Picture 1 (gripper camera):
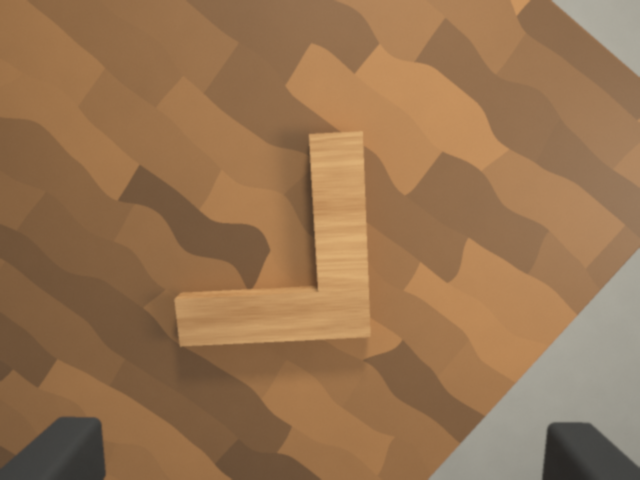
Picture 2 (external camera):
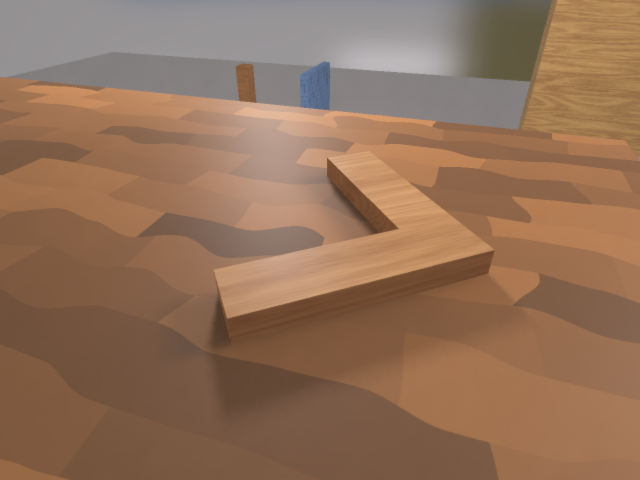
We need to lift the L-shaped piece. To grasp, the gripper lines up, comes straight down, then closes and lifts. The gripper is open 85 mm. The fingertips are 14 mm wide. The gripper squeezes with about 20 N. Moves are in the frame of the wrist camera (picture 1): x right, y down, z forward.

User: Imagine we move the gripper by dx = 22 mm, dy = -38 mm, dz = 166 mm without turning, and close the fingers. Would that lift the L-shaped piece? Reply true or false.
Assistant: true

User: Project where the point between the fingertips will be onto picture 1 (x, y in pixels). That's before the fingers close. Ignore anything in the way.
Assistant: [361, 244]

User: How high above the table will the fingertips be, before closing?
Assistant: 4 mm
